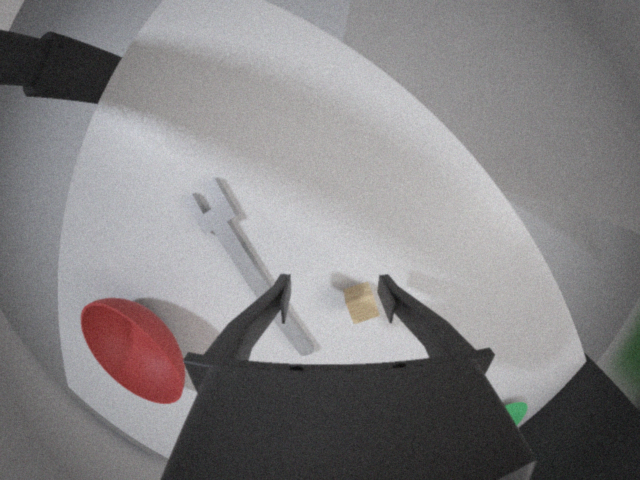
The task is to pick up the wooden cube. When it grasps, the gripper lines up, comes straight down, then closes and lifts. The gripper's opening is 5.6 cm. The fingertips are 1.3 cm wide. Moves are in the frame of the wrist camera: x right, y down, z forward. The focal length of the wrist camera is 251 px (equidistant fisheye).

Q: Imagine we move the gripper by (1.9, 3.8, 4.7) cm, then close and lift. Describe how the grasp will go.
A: A finger catches its edge, and pushes it aside.
